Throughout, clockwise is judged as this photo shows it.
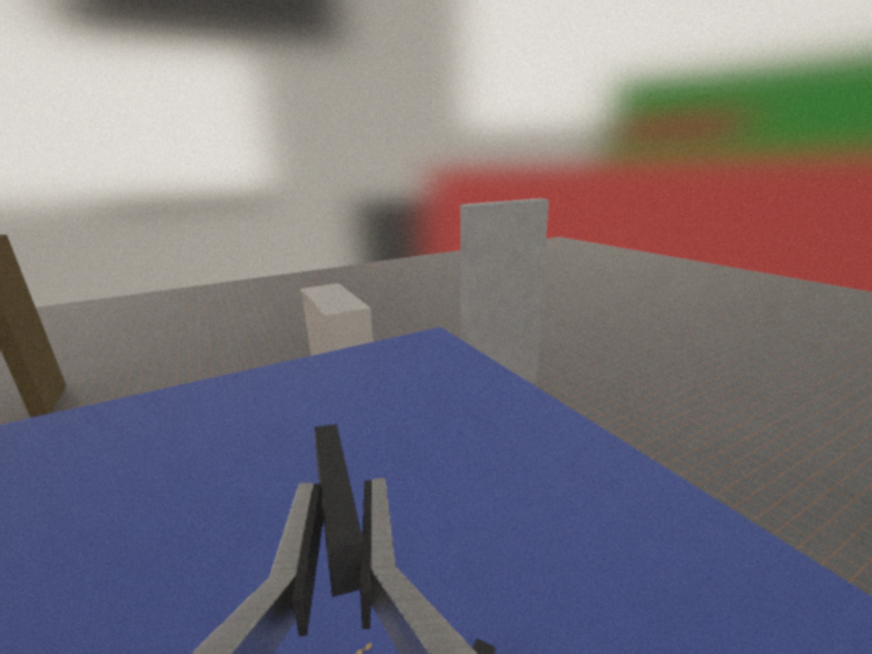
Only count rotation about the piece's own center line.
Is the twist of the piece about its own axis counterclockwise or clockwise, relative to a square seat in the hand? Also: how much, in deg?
0°
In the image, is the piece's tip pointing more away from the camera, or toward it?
Away
